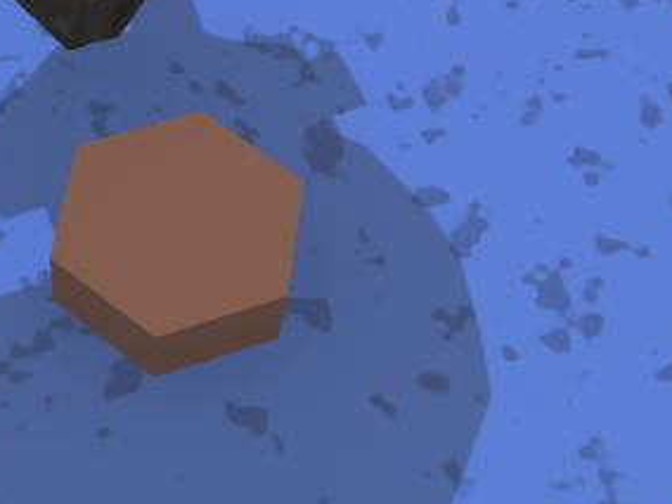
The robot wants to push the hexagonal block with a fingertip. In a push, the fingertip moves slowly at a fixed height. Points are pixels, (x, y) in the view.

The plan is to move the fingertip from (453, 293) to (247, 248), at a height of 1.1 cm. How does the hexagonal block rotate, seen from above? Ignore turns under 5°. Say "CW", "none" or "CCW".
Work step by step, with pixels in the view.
In the view, it goes mostly left.
The center of mass is at (177, 241). Projected to the push's height, it's at (177, 233).
The push's line passes through the center of mass.
Pushing left, through the center of mass, slides it with almost no turn.
Answer: none
